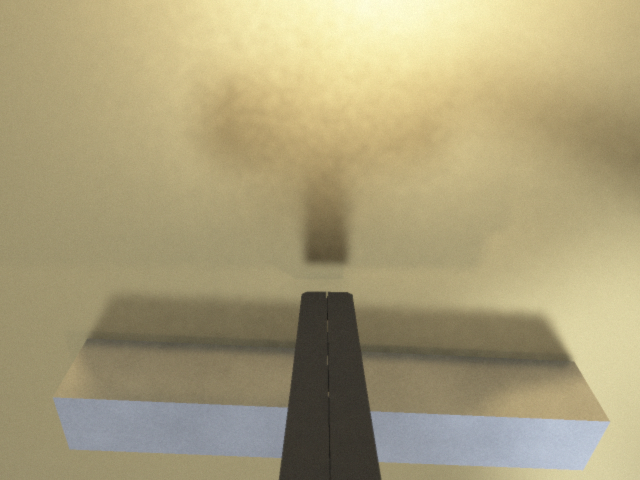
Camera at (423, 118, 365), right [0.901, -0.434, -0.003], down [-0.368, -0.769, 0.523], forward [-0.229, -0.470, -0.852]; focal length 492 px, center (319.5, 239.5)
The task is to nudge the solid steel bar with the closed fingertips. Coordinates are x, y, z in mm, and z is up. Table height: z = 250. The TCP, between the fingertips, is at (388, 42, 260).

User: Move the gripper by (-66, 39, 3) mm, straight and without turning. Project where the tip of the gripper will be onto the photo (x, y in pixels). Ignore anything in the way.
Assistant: (32, 285)

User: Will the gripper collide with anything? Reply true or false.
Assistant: false

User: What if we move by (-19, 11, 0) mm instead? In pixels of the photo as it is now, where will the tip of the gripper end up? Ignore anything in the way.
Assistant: (247, 294)
